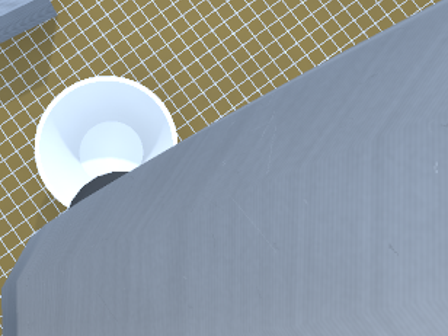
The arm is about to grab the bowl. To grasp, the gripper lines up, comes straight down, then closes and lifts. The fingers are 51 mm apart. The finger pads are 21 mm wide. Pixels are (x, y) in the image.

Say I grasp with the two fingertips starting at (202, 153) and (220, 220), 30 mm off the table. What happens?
The fingers miss it, and close on air.
